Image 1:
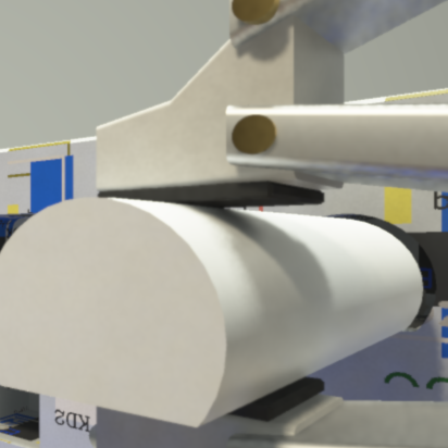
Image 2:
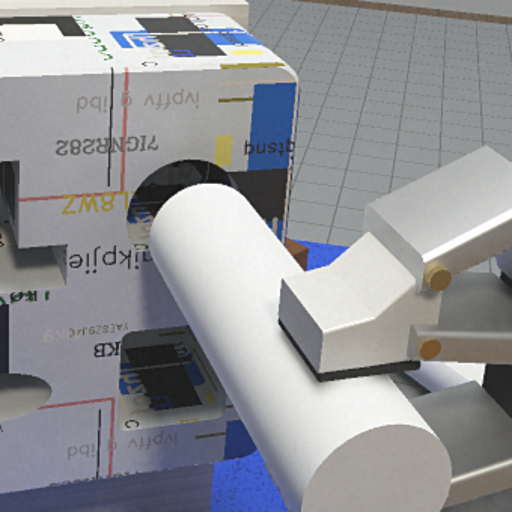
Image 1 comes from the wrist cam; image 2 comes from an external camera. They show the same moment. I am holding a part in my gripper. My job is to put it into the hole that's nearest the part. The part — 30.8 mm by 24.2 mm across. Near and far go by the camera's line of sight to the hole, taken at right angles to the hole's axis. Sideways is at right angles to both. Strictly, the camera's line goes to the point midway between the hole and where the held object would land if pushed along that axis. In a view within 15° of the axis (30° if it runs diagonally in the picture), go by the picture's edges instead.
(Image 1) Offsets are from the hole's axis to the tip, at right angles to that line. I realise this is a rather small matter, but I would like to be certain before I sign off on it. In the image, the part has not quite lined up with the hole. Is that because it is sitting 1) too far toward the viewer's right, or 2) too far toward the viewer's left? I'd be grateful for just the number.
1

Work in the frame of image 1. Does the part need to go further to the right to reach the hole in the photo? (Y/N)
N
